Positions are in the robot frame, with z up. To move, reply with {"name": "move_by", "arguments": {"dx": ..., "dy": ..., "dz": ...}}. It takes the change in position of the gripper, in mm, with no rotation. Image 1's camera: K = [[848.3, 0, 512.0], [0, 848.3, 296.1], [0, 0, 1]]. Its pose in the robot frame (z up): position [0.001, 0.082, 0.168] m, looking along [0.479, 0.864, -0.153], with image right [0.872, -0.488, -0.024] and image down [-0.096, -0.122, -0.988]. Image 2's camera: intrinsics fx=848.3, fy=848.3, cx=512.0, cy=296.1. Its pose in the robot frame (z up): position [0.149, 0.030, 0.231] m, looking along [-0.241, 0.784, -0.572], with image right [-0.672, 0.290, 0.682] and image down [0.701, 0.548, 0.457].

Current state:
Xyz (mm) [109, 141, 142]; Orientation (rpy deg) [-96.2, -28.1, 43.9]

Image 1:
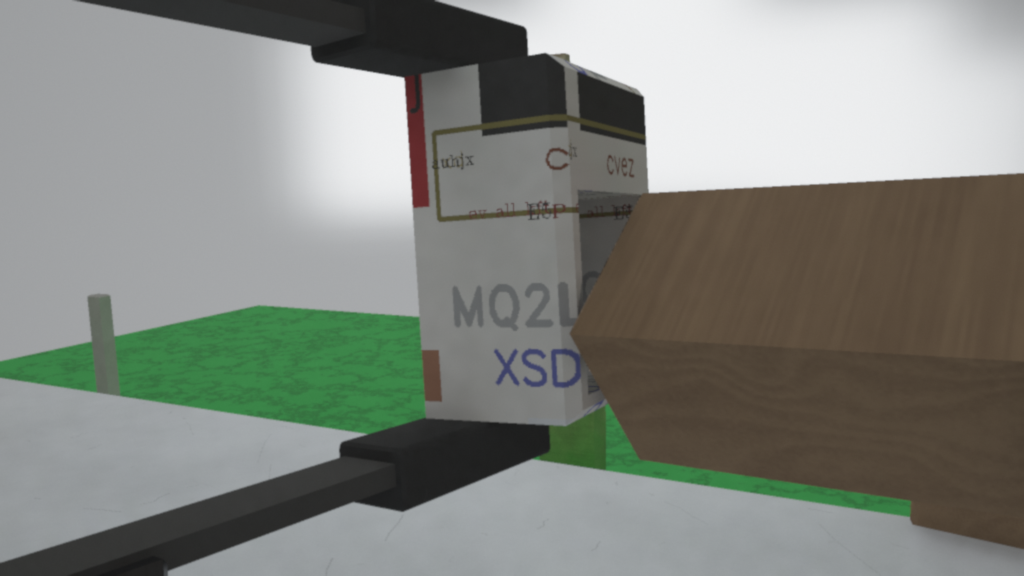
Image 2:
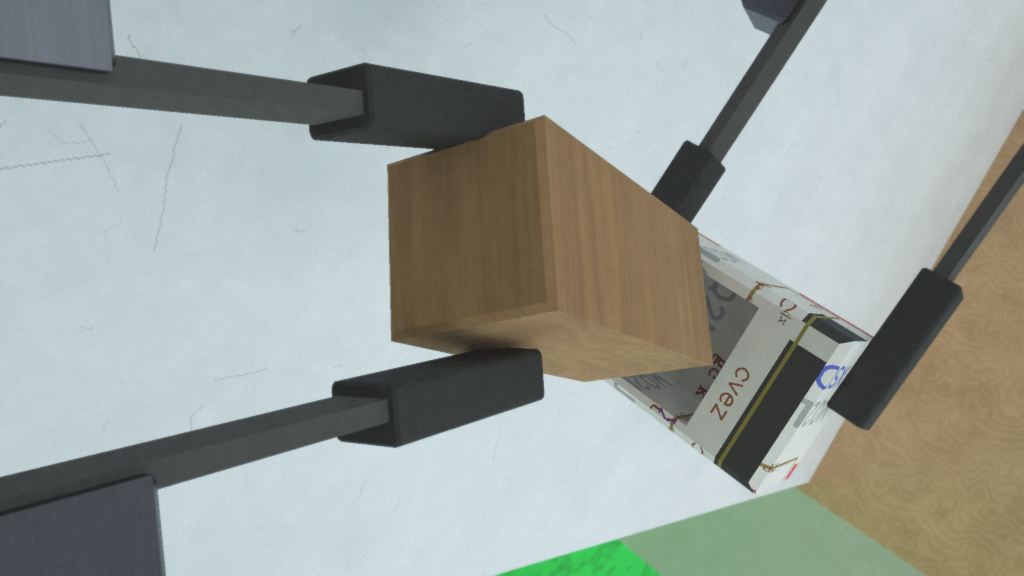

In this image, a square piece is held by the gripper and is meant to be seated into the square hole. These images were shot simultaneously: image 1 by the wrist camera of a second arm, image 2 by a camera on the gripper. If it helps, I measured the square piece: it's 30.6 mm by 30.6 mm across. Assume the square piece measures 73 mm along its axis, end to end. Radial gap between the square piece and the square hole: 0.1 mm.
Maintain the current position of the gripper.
{"name": "move_by", "arguments": {"dx": 0, "dy": 0, "dz": 0}}
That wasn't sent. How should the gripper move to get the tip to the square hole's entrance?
{"name": "move_by", "arguments": {"dx": 0, "dy": 4, "dz": 6}}
